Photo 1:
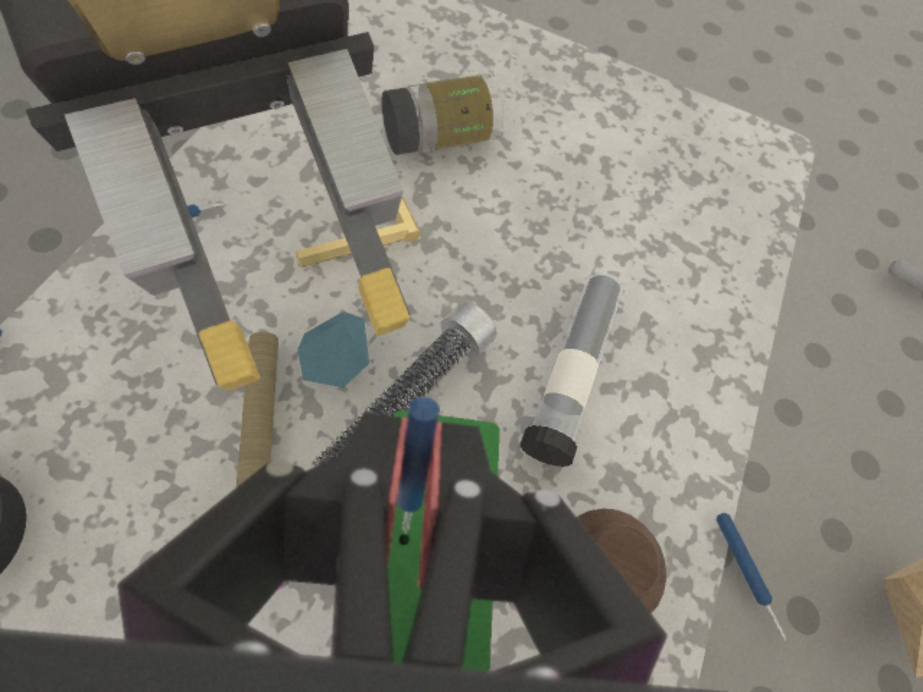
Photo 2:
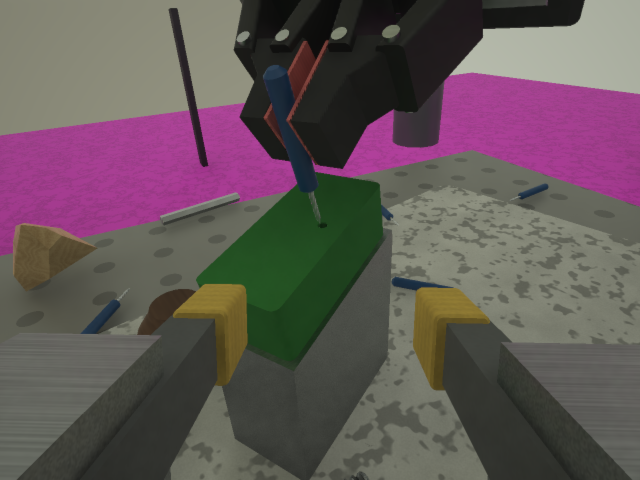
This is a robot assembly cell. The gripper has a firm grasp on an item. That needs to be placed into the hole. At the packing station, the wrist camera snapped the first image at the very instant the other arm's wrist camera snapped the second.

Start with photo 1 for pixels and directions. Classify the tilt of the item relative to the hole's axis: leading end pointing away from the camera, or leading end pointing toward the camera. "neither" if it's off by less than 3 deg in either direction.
Toward
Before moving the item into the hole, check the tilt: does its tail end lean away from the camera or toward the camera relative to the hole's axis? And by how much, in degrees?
Away, 7.0 deg
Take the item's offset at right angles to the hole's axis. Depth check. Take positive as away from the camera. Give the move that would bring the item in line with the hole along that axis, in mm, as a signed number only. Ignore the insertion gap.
-1
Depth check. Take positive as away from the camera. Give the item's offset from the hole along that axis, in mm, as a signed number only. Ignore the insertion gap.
+1
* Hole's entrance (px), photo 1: [404, 539]
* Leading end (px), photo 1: [405, 532]
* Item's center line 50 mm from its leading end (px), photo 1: [422, 419]
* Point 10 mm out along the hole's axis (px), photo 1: [406, 525]
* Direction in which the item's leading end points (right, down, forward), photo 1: [-0.15, 0.70, 0.69]
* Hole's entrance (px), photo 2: [322, 225]
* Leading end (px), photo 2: [320, 223]
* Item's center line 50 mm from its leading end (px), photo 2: [279, 87]
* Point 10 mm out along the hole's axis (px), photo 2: [318, 201]
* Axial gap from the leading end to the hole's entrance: 1 mm
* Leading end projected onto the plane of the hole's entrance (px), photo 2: [320, 227]
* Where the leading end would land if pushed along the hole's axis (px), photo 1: [404, 534]
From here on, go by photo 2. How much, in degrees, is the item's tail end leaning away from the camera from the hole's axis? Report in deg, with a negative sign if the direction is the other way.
-5.5
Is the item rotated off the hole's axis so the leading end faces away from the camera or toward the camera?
Away
